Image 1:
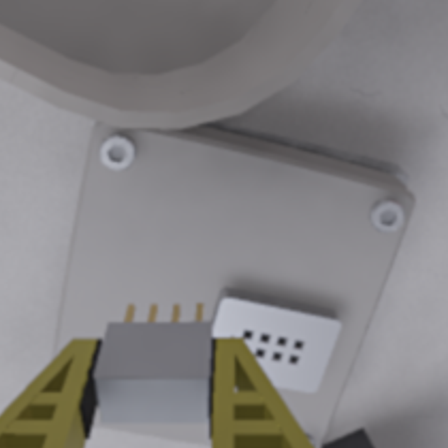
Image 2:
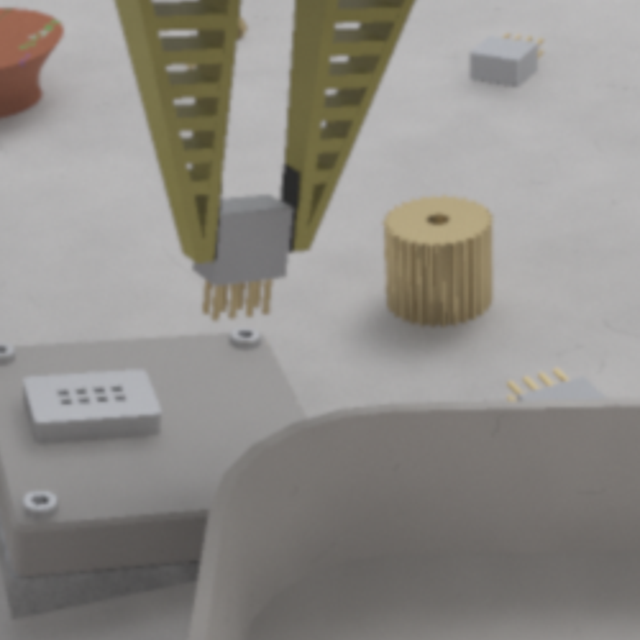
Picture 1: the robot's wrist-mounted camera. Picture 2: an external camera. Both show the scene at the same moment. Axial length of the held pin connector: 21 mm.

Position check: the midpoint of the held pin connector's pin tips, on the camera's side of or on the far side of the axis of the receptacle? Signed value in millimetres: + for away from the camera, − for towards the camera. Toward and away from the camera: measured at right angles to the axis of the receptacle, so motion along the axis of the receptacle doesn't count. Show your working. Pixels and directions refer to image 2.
Image 2: leading end at (235, 313), receptacle at (91, 395)
Image 1: leading end at (166, 316), receptacle at (271, 347)
Let g be the gap along the axis, d the offset away from image 2's camera, and s the offset to the right in image 2
s ≈ 26.4 mm
In image 2 it looks 15.4 mm out along the axis: 0.86 g + 0.5 d - 0.02 s = 15.4
In image 1 it looks -14.7 mm across the axis (right is positive): -0.63 d - 0.77 s = -14.7
Solving: g = 23.7 mm, d = -8.9 mm
Answer: -8.9
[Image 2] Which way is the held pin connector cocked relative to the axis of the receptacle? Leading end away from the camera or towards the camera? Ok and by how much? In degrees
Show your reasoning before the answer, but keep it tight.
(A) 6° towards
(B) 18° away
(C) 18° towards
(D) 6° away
Leading end at (235, 313)
20 mm back along its center line: (244, 208)
If it were straight, that would be at (241, 212)
The difference has a component of 5.0 px away from the camera
At about 2.39 px/mm, that's 5.0 / 2.39 = 2.1 mm
Its tail end leans asin(2.1 / 20) = 6° that way, so its leading end points towards the camera
Answer: A
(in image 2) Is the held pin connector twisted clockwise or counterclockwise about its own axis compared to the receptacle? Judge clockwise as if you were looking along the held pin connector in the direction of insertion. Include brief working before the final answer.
Across its leading end, its midline runs from (208, 317) to (263, 310)
Matched to the receptacle, that would run from (205, 313) to (266, 313)
So it's rolled about 15° counterclockwise
Answer: counterclockwise
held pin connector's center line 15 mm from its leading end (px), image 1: (157, 375)
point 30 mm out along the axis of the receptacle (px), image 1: (291, 440)
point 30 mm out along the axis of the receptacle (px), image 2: (93, 253)
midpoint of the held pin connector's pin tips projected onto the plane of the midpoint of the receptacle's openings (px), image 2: (229, 425)
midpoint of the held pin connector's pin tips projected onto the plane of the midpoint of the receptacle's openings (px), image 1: (168, 255)
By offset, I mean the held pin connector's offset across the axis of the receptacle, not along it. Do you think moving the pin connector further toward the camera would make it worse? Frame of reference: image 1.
Yes
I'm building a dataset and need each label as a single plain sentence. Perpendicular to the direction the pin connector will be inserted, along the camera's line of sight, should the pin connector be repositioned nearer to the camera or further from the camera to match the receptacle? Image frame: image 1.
It should be repositioned further from the camera.
